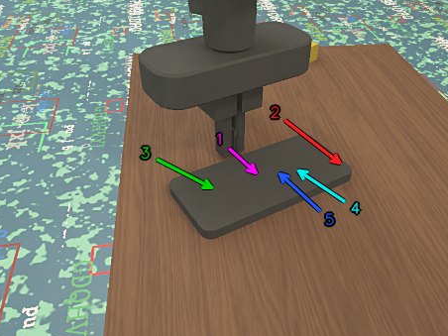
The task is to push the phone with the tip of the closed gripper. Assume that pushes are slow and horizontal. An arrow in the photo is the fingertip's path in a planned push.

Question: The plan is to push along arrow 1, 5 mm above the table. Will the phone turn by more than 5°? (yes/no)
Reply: no
